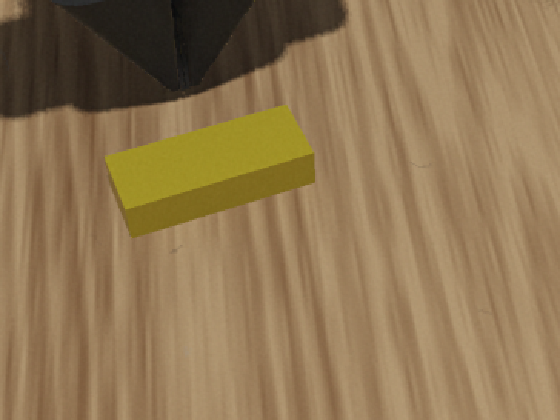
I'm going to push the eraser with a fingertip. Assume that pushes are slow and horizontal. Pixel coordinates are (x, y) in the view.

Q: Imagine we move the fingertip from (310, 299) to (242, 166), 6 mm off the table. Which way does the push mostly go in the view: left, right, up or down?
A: up

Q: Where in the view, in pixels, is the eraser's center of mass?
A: (211, 169)

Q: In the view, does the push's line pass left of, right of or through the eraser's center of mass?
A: Right of it

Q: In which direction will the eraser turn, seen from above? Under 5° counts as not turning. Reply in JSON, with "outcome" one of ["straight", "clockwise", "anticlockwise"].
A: {"outcome": "anticlockwise"}
